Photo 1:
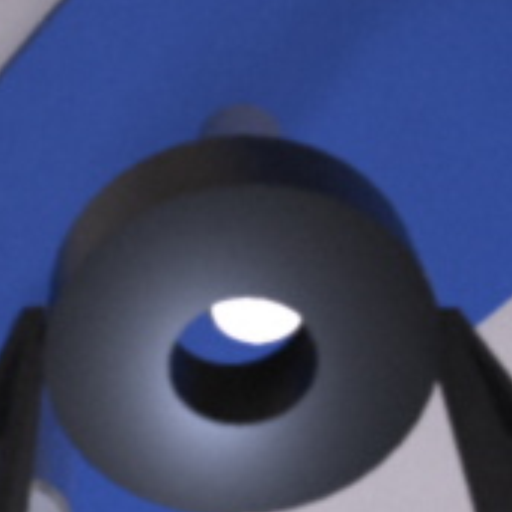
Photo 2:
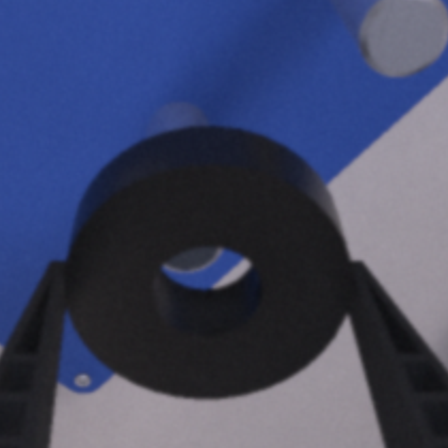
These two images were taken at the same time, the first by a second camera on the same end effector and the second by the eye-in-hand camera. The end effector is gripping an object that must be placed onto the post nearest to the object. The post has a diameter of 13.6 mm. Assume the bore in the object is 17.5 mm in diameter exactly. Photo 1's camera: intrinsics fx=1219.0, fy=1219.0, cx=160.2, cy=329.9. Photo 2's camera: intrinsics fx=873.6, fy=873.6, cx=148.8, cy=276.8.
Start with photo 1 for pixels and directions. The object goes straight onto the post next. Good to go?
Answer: Not yet. Shift the object 3.2 mm right. Then push it straight on.
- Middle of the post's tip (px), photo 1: (259, 302)
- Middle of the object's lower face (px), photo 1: (233, 305)
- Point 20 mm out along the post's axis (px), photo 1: (271, 398)
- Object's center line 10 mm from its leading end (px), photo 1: (240, 349)
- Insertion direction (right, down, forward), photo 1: [0.00, -0.56, 0.83]
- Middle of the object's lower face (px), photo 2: (205, 247)
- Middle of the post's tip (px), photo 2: (186, 243)
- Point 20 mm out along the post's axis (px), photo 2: (190, 311)
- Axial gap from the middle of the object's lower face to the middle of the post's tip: 1.0 mm
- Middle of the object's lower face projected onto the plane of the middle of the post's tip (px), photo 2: (205, 244)
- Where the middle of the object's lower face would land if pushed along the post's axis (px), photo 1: (233, 300)

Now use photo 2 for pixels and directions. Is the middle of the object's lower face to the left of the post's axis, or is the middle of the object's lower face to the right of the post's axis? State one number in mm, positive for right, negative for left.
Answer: +3.2

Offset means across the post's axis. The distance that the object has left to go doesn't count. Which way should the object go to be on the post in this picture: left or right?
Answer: left
